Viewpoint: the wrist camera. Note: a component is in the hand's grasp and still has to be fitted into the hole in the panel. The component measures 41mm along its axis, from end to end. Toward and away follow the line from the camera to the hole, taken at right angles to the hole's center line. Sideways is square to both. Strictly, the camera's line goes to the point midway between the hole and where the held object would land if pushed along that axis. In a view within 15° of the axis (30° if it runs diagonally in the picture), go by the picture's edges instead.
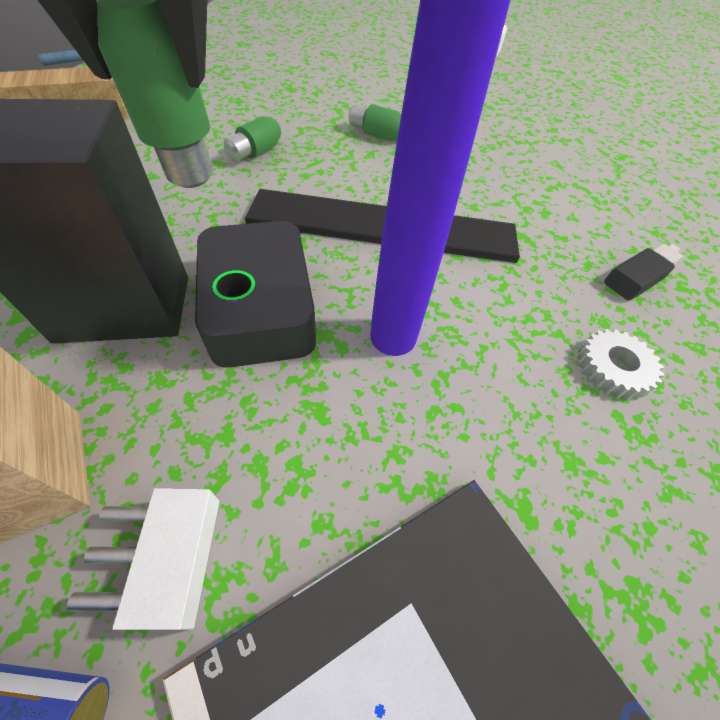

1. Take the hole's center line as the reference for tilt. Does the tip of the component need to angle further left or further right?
Further left
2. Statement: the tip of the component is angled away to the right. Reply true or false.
true
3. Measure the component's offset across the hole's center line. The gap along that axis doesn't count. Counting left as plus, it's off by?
3.3 mm
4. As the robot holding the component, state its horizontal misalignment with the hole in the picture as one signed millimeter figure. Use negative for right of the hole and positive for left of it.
+3.3 mm
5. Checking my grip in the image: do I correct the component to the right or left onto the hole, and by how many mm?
Right, 3.3 mm
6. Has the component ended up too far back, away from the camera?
No
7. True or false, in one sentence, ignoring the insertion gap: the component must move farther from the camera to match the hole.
True, it must move farther from the camera.
